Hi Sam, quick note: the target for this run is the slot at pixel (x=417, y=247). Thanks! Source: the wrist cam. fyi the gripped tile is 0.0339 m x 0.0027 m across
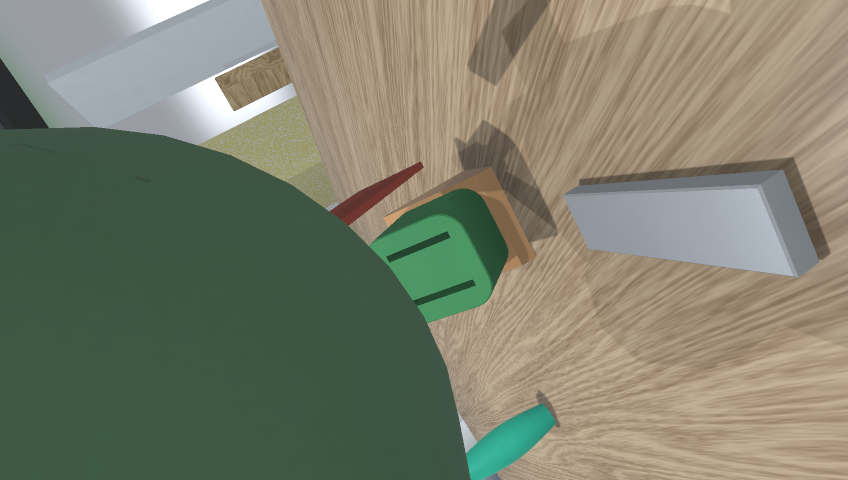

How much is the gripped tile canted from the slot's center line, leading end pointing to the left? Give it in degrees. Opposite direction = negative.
-1

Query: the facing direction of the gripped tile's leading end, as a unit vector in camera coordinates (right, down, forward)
[0.34, -0.39, 0.86]

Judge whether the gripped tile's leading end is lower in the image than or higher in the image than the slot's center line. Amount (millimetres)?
33 mm higher

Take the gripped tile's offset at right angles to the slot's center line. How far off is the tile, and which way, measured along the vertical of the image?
33 mm toward the top

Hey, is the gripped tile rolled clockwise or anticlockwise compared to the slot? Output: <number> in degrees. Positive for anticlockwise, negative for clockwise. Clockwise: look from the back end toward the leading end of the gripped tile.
-1

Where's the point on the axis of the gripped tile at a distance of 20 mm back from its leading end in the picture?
[370, 193]

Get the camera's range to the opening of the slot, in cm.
23.6 cm

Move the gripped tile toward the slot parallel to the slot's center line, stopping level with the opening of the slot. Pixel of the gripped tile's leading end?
[394, 176]

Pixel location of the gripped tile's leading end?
[390, 179]

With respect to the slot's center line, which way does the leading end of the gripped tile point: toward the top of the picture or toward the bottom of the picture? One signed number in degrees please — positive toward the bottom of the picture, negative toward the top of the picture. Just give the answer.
-1
